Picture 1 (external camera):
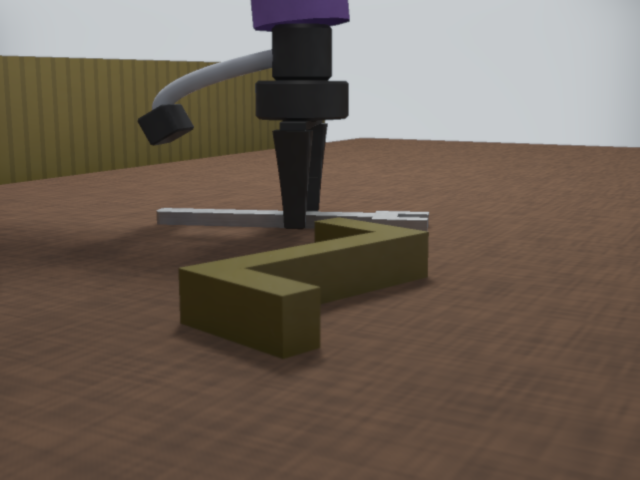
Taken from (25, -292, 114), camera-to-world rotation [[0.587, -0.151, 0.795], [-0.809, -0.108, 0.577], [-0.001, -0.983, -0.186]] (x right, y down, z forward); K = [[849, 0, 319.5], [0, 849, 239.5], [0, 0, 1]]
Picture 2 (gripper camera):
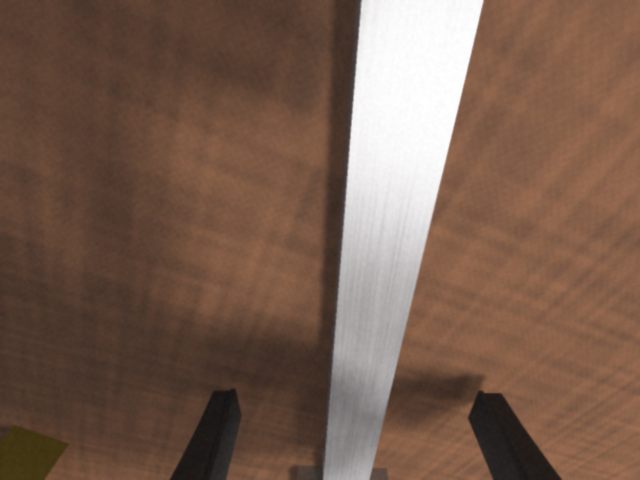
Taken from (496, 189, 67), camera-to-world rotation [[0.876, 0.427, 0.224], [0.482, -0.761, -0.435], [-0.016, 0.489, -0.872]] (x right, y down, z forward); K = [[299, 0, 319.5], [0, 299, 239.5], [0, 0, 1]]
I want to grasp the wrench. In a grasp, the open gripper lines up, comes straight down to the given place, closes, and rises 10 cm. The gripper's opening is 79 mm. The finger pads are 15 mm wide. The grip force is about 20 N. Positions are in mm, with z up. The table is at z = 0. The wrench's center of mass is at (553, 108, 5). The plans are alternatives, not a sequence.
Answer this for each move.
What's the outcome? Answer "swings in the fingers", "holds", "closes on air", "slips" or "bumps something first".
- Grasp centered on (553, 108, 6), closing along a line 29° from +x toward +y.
holds
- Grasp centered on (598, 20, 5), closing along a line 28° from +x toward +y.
swings in the fingers
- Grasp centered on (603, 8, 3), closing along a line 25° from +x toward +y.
closes on air
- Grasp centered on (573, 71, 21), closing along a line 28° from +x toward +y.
closes on air
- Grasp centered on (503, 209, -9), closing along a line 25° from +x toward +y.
bumps something first
